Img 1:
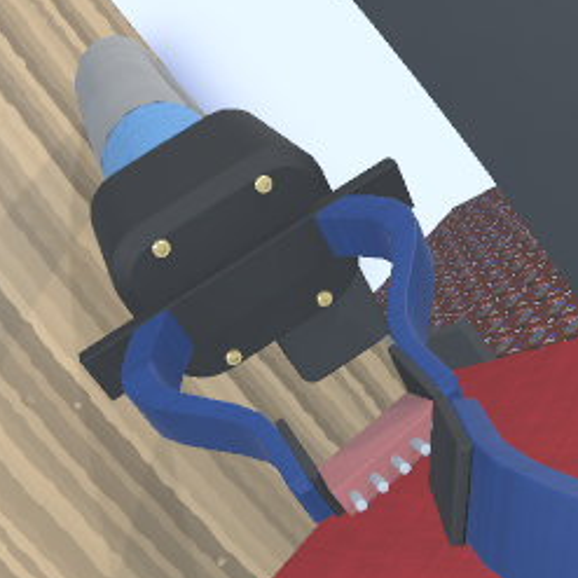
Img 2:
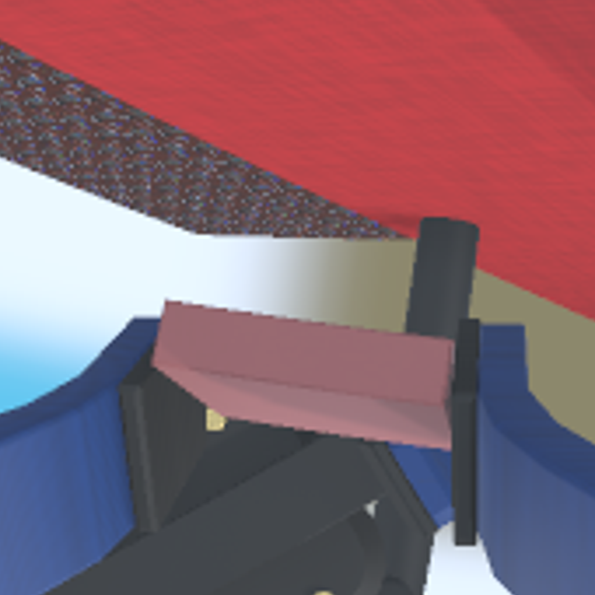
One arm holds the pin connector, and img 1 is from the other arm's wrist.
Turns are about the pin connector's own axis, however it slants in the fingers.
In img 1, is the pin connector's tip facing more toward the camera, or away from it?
Toward
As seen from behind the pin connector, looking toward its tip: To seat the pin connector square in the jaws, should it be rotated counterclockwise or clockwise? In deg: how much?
Counterclockwise, 7°
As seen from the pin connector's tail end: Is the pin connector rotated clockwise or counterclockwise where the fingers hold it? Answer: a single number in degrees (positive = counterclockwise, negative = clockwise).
-7
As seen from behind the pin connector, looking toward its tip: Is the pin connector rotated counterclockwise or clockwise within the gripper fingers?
Clockwise
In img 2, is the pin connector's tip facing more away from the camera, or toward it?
Away
